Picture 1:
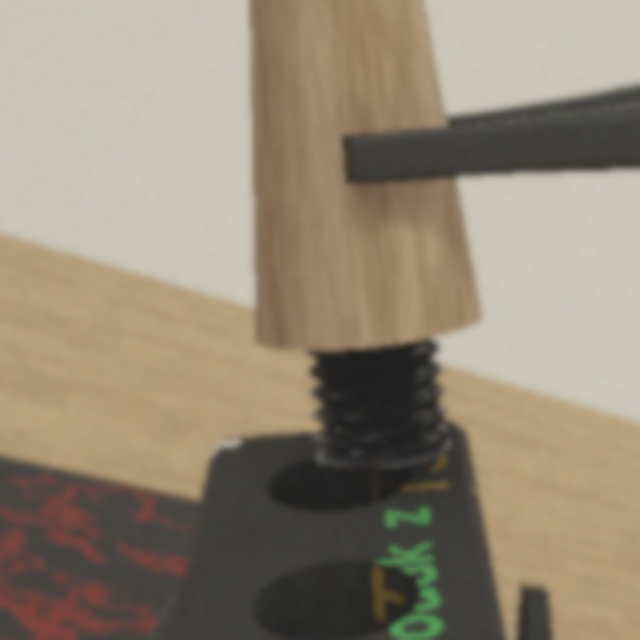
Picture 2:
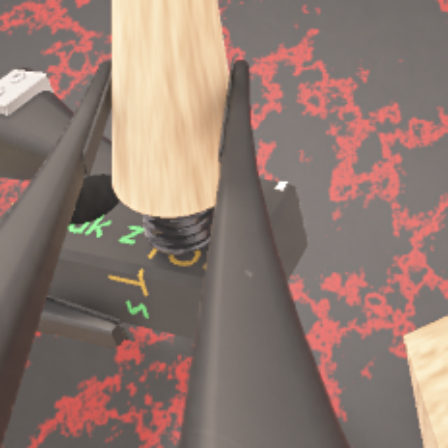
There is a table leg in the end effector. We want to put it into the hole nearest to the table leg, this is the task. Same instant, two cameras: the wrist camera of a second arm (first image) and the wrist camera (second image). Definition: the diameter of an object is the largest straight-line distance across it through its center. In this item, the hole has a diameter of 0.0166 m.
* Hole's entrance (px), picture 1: (339,480)
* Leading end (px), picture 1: (384,455)
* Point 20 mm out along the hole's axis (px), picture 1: (325,318)
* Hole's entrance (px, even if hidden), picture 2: (195,218)
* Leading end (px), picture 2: (182,227)
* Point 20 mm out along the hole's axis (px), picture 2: (174,142)
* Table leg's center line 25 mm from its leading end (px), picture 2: (175,130)
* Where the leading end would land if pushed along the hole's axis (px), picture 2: (185,236)
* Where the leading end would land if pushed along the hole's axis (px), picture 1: (385,474)

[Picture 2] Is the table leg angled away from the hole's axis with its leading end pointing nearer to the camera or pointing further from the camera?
Further

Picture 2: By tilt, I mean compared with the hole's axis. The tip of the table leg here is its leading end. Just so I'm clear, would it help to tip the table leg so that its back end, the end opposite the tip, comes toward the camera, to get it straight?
No

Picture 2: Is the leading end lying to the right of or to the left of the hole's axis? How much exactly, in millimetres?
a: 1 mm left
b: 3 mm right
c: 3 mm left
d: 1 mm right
c

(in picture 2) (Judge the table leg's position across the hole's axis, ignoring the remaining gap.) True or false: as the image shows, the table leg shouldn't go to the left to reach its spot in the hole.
True

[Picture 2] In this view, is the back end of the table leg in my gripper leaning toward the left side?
No

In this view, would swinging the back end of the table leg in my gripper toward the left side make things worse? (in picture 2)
No

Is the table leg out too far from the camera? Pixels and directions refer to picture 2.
No

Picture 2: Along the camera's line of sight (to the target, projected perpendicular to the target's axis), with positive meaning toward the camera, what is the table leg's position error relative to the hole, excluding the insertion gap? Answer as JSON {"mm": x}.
{"mm": 5}

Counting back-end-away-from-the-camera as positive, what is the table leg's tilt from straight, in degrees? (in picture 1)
9 degrees

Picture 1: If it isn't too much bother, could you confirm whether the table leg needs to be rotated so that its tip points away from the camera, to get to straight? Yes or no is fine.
Yes
